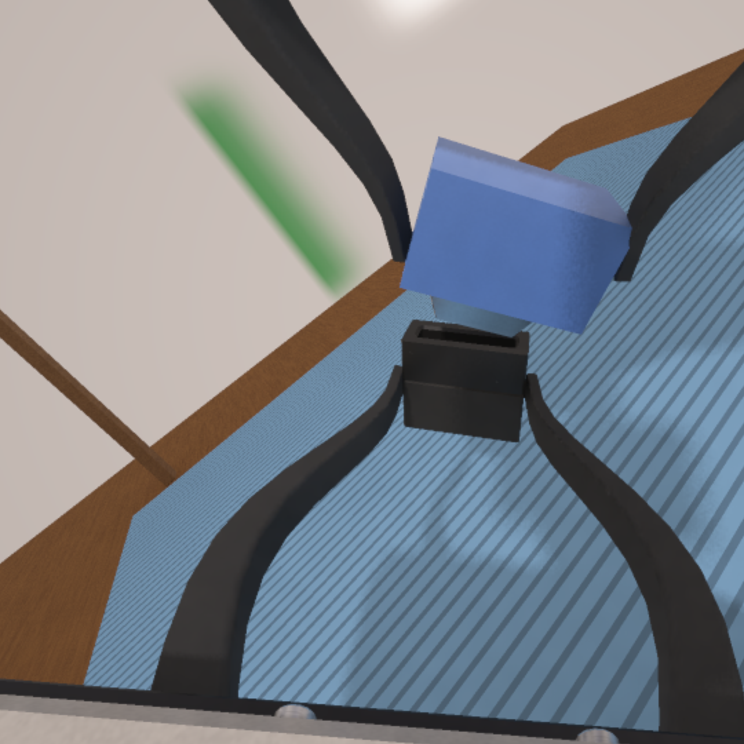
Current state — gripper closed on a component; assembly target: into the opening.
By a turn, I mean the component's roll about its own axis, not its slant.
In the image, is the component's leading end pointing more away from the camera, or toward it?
away
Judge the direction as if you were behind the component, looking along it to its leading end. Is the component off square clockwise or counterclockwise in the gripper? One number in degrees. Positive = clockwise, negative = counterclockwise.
-10
